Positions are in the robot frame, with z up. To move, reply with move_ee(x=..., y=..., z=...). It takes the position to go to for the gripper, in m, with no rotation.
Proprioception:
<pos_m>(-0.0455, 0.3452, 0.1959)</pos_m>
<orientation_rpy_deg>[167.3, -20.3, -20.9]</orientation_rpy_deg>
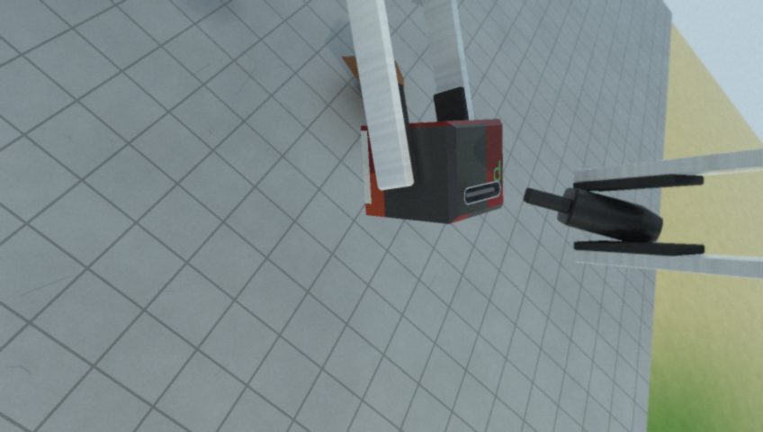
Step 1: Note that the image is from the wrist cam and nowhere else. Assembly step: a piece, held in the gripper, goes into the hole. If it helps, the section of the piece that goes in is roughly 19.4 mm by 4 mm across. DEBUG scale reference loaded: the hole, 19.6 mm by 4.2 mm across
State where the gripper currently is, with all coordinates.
(-0.0455, 0.3452, 0.1959)
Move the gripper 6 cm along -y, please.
move_ee(x=-0.0455, y=0.2852, z=0.1959)
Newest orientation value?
[167.3, -20.3, -20.9]
